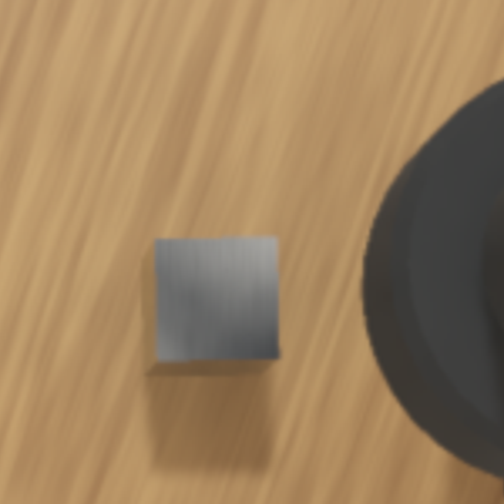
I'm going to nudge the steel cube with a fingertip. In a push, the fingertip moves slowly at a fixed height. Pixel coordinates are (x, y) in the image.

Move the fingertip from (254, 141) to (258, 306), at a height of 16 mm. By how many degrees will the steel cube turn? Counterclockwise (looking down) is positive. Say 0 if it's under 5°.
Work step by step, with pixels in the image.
In the image, it goes mostly down.
The center of mass is at (208, 308).
The push's line passes right of the center of mass.
Pushing down, right of the center of mass, turns it clockwise.
Answer: -38
